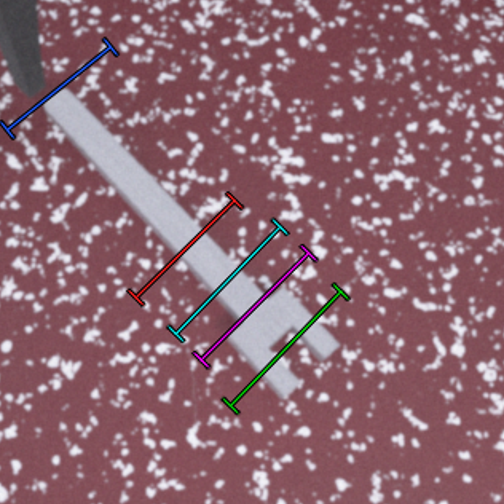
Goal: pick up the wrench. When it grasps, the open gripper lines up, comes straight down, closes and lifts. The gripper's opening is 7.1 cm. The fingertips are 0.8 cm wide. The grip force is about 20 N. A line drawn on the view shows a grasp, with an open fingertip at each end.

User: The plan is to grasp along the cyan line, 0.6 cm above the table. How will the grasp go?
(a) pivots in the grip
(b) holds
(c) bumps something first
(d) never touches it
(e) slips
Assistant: b
